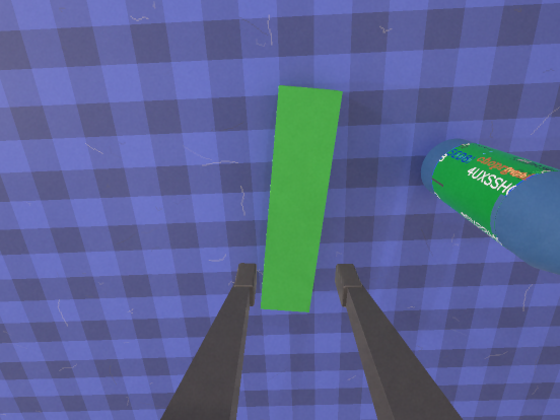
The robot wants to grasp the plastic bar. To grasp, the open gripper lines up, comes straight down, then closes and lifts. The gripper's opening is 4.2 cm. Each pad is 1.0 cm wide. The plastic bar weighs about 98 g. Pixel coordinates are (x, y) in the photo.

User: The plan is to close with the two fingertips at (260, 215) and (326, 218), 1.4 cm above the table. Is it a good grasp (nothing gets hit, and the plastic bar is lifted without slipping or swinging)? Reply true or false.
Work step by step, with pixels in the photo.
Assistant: Way in: clear.
The fingers overlap it by 0.8 cm from their tips.
Width at the pads: 3.3 cm
Once gripped, the pads press on it head-on.
Weight: about 98 g
Center of mass: (295, 207), 0.6 cm horizontally from the middle of where it's gripped
The pads can hold that.
Answer: true
